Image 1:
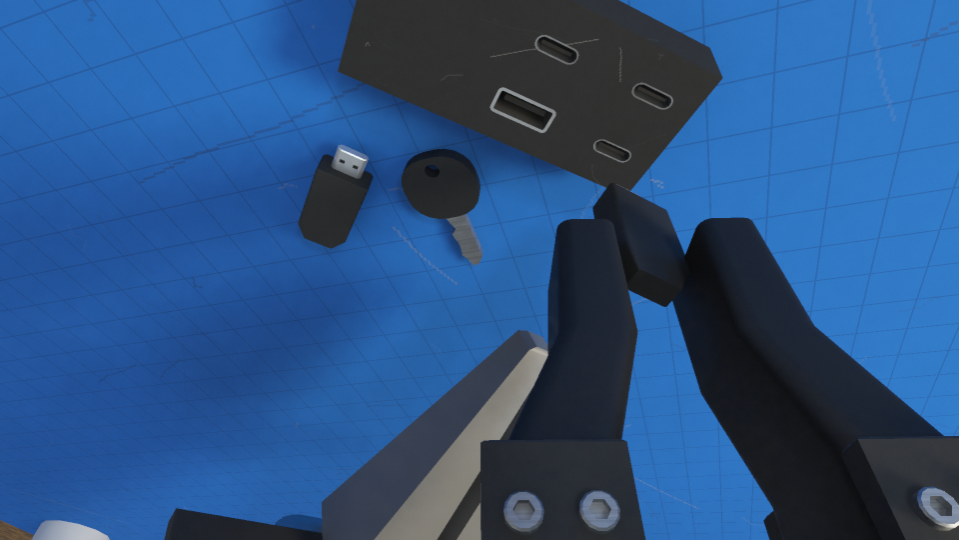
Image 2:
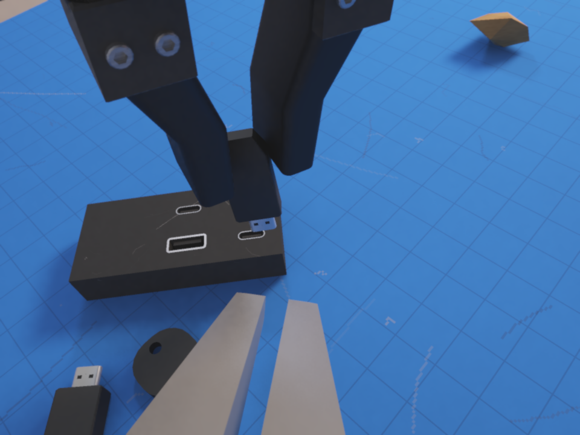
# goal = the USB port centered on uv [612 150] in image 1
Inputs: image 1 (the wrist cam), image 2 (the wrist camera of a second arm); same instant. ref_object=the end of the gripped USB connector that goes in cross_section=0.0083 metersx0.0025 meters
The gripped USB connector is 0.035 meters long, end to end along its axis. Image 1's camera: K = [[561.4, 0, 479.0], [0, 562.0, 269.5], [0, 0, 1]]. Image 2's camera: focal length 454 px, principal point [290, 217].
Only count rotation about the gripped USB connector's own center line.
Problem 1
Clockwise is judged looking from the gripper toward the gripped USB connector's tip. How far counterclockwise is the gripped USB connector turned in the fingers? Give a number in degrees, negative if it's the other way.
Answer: -27
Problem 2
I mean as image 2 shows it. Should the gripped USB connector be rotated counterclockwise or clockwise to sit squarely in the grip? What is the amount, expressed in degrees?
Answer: 27° counterclockwise
